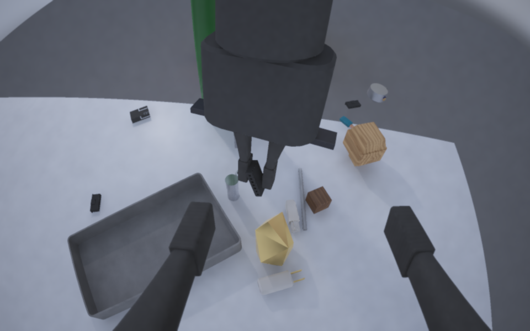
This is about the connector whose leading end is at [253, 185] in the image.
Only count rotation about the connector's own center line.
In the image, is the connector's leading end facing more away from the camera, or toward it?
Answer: Toward

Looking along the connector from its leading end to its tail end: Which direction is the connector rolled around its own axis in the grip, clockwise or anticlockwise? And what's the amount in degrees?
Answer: Anticlockwise, 21 degrees
